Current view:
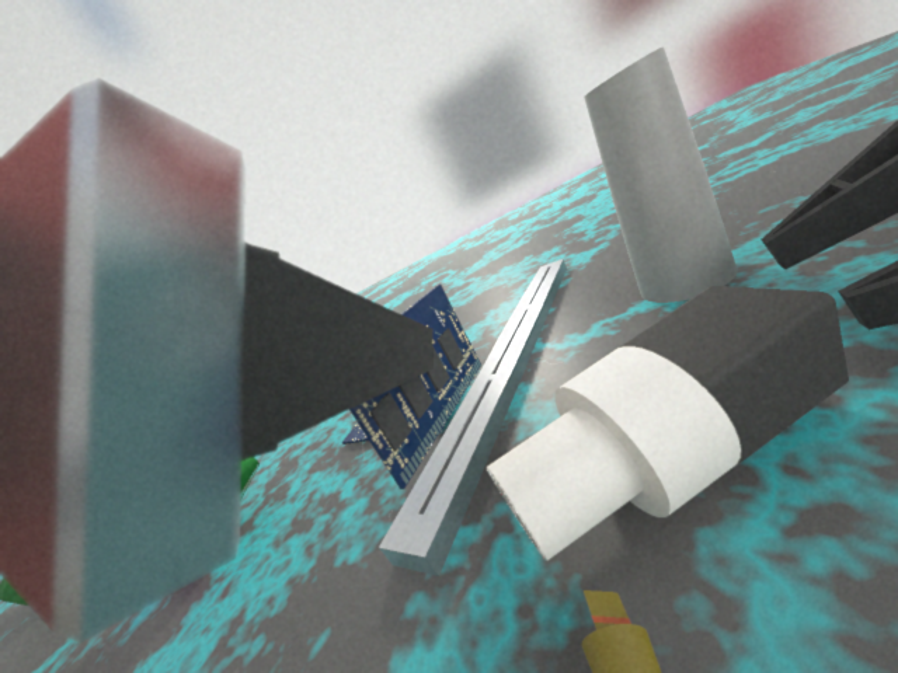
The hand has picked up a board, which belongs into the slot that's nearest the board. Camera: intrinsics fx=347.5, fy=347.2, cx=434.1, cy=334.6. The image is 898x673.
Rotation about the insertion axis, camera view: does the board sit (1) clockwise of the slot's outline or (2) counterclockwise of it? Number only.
2

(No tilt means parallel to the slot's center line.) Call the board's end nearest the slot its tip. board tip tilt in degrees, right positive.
-1.9

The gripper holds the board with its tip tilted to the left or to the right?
The tip is tilted to the left.

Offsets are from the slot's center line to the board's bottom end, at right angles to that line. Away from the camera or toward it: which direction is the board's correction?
Away from the camera.

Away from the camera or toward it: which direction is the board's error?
Toward the camera.

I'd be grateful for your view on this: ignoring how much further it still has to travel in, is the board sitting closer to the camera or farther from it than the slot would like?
closer

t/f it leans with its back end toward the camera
false
